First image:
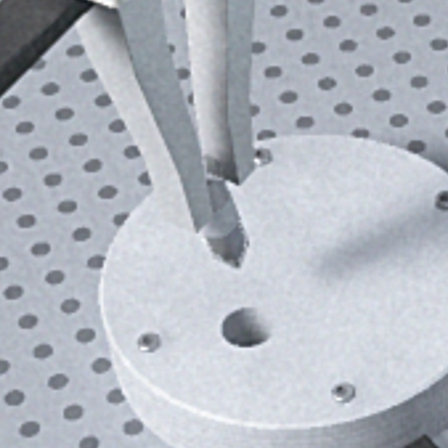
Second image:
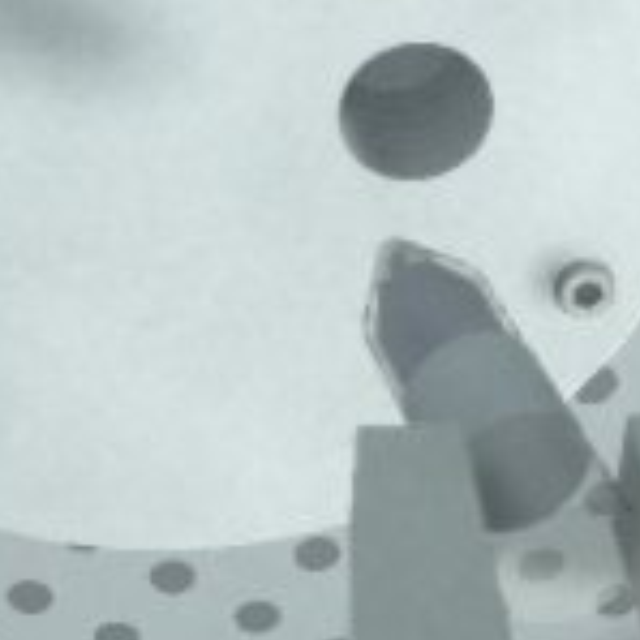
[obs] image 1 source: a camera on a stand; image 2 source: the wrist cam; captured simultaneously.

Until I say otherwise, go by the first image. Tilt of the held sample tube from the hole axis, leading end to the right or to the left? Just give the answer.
right
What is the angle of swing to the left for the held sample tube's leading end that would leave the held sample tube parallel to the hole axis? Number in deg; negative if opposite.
8
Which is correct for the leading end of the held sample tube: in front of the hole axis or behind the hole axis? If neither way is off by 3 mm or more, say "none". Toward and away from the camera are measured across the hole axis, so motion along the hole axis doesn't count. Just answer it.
behind
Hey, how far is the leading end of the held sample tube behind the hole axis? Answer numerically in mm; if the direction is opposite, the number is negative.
5.1
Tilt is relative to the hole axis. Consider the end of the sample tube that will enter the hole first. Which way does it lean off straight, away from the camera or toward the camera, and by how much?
Away from the camera, 8°
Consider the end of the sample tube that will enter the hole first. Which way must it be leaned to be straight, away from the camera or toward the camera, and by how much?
Toward the camera, 8°
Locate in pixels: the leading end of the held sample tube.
(237, 265)
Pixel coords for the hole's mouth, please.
(248, 327)
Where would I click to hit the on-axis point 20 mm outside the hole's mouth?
(238, 271)
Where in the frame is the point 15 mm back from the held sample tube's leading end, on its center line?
(222, 229)
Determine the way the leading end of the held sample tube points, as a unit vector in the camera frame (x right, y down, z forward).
[0.12, 0.49, 0.86]
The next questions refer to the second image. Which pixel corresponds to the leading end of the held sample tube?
(391, 250)
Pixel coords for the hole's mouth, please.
(416, 112)
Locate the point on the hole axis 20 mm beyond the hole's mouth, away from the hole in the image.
(448, 234)
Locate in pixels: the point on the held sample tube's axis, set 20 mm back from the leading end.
(475, 398)
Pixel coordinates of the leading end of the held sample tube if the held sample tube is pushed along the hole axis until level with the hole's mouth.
(369, 148)
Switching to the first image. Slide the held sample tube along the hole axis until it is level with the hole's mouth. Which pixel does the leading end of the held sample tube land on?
(245, 312)
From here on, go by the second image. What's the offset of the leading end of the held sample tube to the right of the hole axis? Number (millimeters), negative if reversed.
-4.5
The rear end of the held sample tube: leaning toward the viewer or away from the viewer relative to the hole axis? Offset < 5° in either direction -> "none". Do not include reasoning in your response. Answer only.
none
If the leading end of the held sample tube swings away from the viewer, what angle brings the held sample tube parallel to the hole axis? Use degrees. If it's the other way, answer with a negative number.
3
